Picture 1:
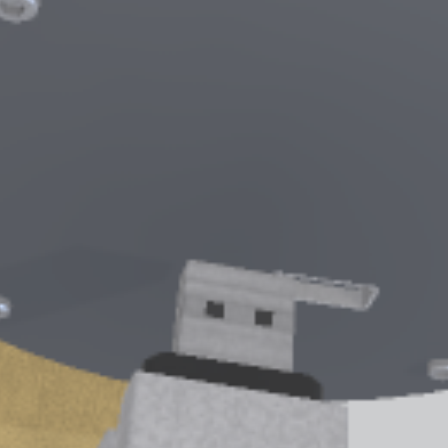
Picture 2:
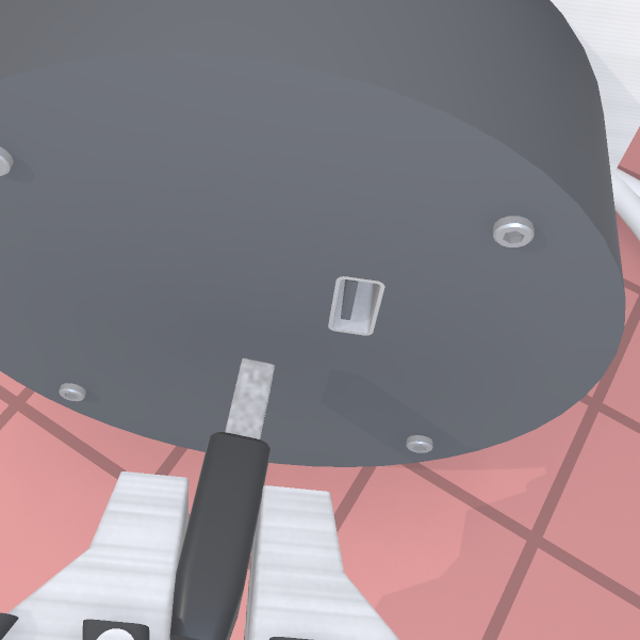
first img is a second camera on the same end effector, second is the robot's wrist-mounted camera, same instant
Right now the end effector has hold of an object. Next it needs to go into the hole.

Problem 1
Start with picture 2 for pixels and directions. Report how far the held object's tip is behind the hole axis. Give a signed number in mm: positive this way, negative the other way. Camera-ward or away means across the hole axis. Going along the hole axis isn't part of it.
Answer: 12.2
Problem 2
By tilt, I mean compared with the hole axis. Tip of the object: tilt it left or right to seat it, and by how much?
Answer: Left by 2°
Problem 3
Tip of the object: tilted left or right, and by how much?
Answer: Right by 2°
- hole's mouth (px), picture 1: (320, 291)
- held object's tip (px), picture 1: (237, 277)
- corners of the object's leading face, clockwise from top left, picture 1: (188, 257), (296, 276), (285, 296), (179, 278)
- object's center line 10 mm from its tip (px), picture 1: (231, 361)
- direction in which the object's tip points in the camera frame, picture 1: [0.03, -0.75, 0.66]
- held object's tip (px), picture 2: (255, 379)
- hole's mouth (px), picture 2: (355, 307)
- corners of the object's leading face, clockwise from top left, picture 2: (242, 356), (275, 363), (268, 401), (238, 394)
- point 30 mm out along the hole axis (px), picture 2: (331, 534)
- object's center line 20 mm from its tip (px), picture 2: (224, 521)
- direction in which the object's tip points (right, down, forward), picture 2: [0.17, -0.79, 0.59]
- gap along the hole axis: 6.5 mm
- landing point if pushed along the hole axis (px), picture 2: (262, 339)
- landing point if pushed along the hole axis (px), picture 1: (241, 226)
